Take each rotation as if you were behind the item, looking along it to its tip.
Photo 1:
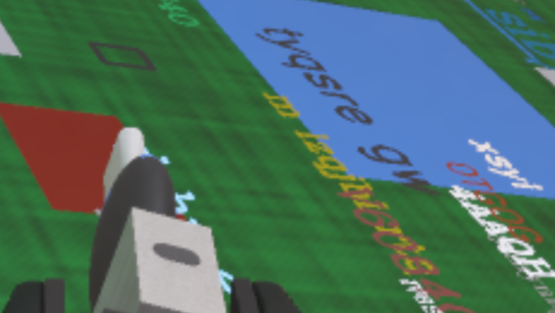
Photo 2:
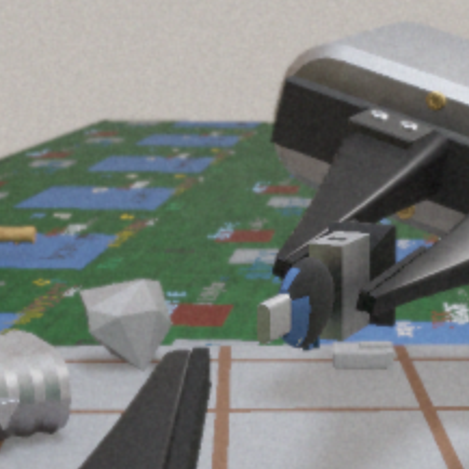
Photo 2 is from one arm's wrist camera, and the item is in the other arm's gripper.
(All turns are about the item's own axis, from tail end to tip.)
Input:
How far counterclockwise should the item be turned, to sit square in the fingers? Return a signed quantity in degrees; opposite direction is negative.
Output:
+17

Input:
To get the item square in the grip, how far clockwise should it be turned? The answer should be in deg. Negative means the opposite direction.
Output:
-17
